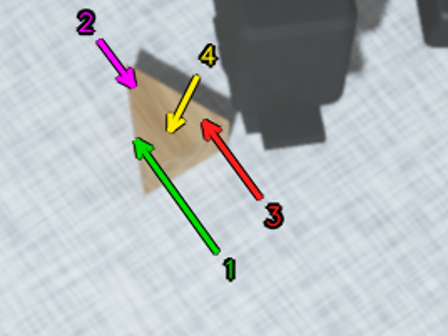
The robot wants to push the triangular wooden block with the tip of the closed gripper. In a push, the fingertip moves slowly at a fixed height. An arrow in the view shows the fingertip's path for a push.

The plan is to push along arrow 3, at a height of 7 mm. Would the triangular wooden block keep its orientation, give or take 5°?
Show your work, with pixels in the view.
The push goes from [259, 197] to [205, 123].
In the view, it goes mostly up.
The center of mass is at [165, 131]. Projected to the push's height, it's at [165, 136].
The push's line passes right of the center of mass.
Pushing up, right of the center of mass, turns it counterclockwise.
Answer: No
